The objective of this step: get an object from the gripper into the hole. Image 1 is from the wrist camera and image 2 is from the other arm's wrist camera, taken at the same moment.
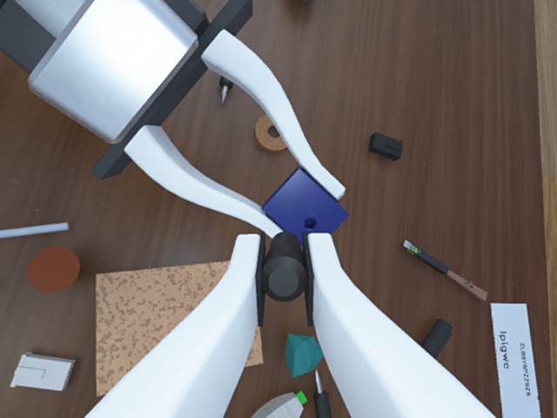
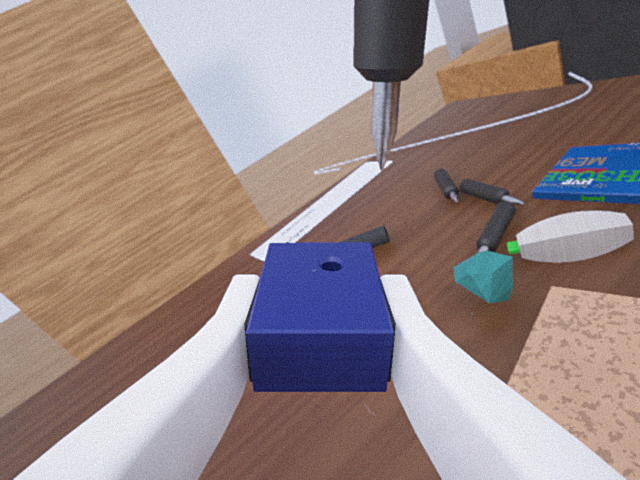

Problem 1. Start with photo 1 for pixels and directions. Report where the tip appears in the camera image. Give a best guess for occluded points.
x=285, y=237
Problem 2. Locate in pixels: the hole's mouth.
x=310, y=224
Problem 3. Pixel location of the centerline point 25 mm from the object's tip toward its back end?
x=285, y=252
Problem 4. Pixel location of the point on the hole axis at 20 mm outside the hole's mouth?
x=314, y=233
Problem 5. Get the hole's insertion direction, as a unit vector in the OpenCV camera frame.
[0.02, -0.15, 0.99]
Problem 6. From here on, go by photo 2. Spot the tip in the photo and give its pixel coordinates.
x=381, y=169
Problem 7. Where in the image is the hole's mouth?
x=331, y=263
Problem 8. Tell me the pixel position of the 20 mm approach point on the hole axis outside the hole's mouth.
x=333, y=181
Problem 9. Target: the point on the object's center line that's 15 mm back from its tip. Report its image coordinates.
x=386, y=77
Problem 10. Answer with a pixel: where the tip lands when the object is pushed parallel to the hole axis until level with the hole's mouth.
x=371, y=284
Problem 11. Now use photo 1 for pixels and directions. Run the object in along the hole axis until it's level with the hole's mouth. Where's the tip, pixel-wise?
x=285, y=225
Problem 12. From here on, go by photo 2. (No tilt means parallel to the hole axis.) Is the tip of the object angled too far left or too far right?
Too far right
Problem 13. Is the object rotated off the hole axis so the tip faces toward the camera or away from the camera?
away
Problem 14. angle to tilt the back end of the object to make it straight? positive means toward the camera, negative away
-3.0°
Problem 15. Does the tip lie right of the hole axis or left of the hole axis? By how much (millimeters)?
right, 9 mm
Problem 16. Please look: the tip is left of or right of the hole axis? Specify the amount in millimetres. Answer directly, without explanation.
right, 9 mm
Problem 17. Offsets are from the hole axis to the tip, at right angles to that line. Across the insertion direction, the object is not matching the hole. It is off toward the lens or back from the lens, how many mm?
Toward the lens, 7 mm.
